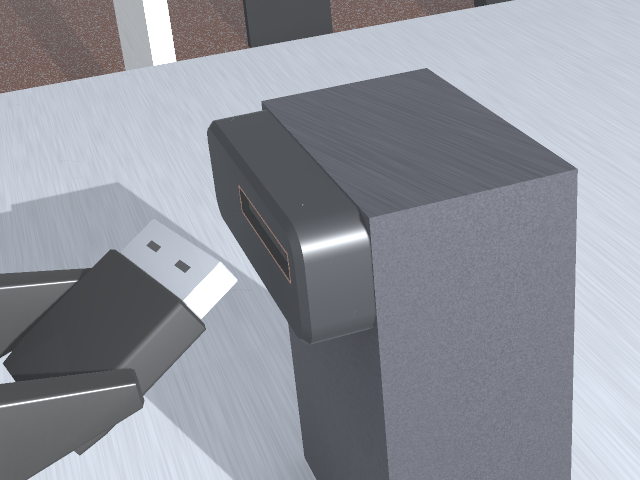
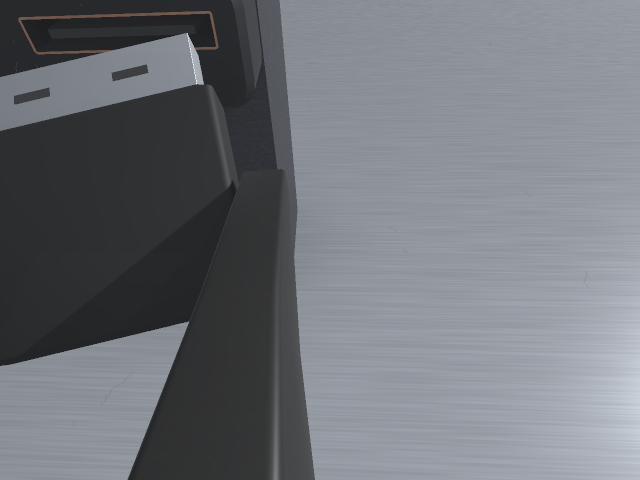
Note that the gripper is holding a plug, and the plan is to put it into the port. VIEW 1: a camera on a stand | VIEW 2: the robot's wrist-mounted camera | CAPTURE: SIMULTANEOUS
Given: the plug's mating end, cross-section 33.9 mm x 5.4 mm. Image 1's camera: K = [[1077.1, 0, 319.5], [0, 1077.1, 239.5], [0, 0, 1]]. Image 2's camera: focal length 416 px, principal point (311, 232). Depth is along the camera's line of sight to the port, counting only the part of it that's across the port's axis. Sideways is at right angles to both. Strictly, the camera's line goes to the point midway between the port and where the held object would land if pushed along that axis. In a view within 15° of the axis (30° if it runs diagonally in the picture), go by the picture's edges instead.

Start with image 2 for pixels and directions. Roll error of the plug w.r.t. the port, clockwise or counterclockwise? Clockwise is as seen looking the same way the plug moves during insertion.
Counterclockwise

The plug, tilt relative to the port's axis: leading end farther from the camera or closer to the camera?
Closer

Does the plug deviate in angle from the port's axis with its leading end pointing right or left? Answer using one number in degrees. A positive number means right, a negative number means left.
-32
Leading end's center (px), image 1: (193, 247)
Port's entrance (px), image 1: (263, 231)
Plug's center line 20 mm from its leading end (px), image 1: (121, 321)
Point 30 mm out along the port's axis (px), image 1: (114, 266)
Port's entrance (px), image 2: (120, 33)
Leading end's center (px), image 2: (88, 68)
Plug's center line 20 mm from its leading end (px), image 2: (101, 184)
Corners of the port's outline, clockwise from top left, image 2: (20, 19), (209, 13), (216, 46), (37, 52)
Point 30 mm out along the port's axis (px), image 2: (41, 121)
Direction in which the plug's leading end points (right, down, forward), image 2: [-0.23, -0.94, 0.24]
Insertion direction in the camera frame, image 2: [0.03, -0.72, 0.69]
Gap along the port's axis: 14.3 mm
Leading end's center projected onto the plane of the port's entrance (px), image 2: (119, 33)
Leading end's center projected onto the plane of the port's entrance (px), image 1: (263, 231)
